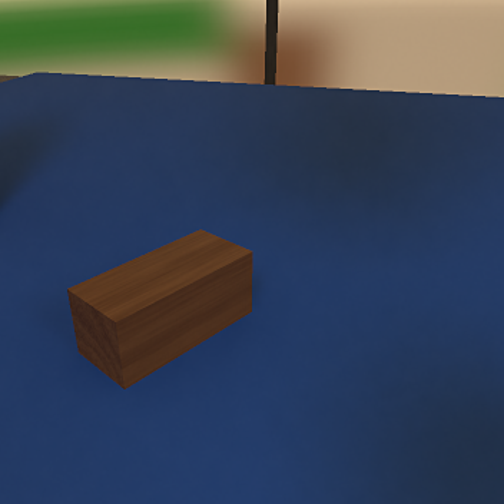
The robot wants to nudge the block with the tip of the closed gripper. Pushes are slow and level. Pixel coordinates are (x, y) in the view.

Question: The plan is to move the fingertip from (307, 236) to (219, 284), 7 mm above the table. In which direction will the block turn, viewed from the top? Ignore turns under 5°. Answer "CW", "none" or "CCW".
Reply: none
